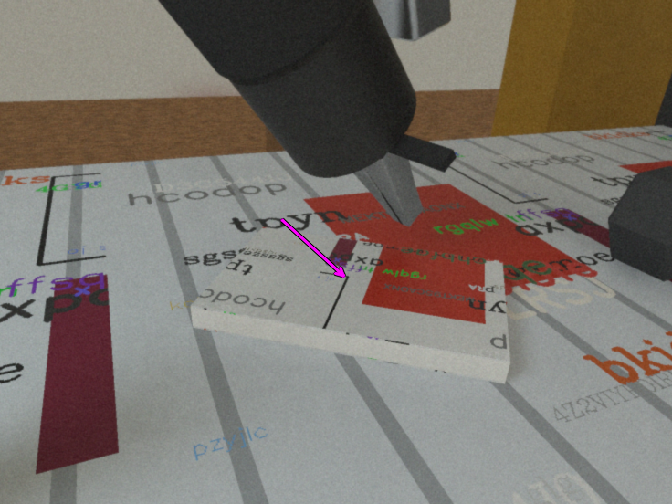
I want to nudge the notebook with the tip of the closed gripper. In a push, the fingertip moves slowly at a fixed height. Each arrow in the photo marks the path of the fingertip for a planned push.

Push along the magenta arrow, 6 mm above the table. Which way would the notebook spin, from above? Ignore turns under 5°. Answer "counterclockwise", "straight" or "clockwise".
counterclockwise
